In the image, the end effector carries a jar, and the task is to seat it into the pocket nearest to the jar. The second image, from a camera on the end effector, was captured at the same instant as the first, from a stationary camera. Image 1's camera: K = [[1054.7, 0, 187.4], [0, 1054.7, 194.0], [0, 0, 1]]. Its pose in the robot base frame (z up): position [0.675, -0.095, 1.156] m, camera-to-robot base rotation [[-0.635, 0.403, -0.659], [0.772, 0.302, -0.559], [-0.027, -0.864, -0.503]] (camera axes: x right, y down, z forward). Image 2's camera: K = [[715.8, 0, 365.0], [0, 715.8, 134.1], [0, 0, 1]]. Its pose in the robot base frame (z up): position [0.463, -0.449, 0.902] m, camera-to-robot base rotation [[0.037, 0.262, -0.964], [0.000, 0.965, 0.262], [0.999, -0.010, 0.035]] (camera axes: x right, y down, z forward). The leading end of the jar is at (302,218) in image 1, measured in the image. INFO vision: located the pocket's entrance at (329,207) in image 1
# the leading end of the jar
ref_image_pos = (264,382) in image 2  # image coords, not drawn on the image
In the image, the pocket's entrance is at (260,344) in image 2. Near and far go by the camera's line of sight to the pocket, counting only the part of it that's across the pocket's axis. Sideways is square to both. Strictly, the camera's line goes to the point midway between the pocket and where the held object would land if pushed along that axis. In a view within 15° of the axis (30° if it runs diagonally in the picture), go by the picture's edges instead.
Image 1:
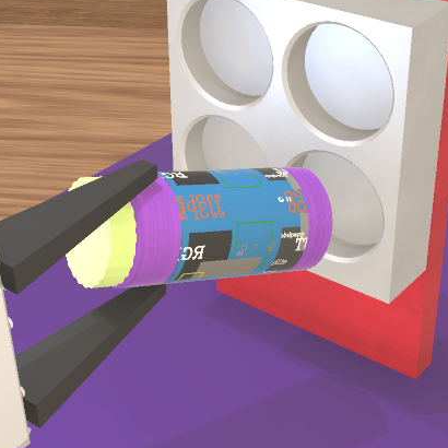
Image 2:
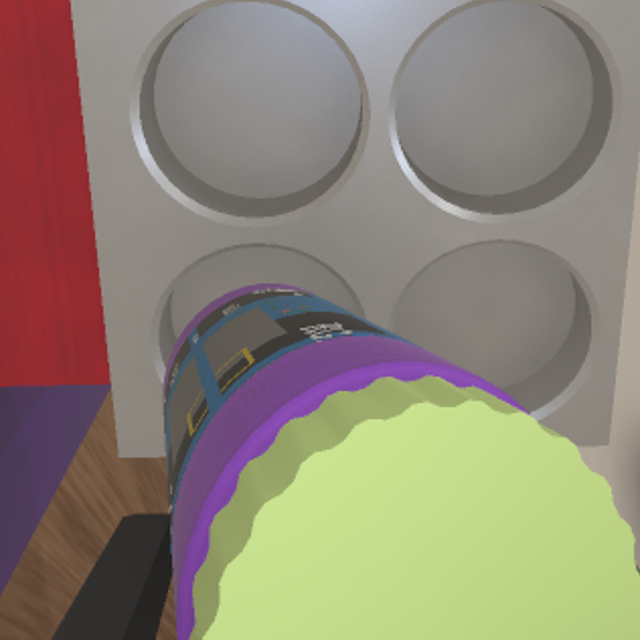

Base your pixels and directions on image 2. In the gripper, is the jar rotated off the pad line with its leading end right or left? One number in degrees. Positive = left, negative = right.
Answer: 17
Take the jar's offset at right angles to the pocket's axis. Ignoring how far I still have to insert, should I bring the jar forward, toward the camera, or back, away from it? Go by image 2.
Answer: I should bring it back.
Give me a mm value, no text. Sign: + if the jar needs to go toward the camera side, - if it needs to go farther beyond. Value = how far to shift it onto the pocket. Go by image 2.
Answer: -2.9
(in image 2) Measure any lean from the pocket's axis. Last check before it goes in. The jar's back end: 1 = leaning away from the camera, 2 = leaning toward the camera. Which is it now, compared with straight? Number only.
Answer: 2
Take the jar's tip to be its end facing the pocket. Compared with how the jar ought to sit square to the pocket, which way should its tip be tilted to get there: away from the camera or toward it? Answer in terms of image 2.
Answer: Toward it
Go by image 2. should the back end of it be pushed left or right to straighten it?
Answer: left
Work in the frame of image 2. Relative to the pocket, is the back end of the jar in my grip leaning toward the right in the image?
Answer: Yes
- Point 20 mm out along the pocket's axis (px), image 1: (307,224)
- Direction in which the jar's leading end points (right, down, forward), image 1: [0.85, -0.04, 0.53]
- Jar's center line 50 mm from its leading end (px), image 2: (304,441)
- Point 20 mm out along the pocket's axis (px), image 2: (252,385)
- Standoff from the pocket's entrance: 21.9 mm
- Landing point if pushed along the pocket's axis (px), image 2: (272,337)
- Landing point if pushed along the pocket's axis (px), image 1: (326,200)
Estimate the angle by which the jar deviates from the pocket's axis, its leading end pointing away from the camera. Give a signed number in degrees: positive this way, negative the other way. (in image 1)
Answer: -3
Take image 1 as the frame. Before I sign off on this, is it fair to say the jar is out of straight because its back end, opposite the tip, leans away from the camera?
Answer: Yes
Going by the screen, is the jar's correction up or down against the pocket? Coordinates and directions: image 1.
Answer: The correction is down on the screen.
